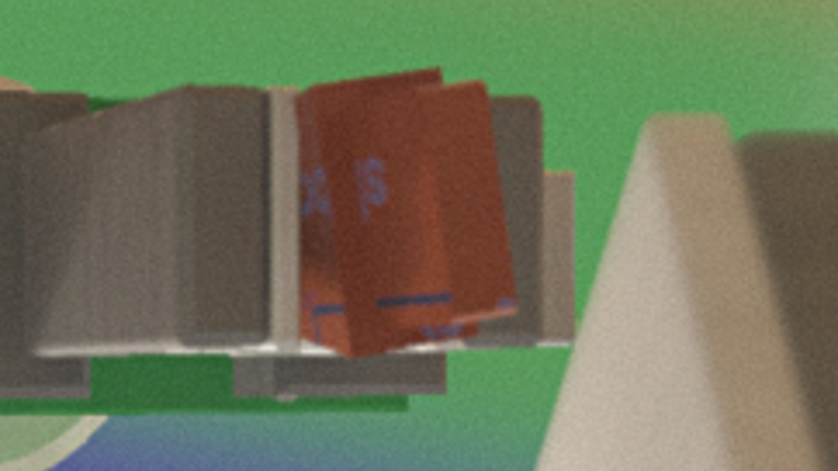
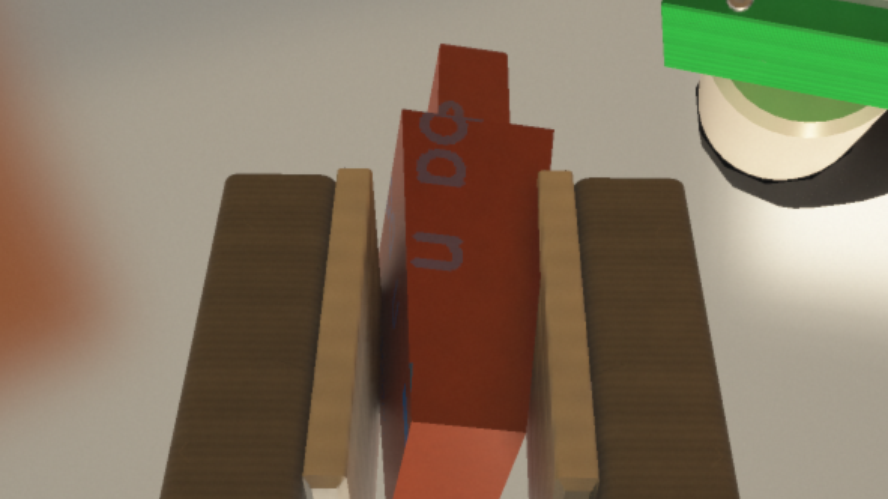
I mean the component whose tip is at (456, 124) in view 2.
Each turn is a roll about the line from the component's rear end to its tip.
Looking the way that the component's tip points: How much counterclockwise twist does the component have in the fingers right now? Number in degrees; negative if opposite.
-9
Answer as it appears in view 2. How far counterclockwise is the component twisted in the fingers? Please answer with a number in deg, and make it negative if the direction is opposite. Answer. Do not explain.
-9
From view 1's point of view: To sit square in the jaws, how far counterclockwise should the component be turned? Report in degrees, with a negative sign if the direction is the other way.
-9
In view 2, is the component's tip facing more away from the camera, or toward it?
away
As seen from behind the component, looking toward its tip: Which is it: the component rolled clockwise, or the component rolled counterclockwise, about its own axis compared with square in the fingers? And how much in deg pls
9 deg clockwise
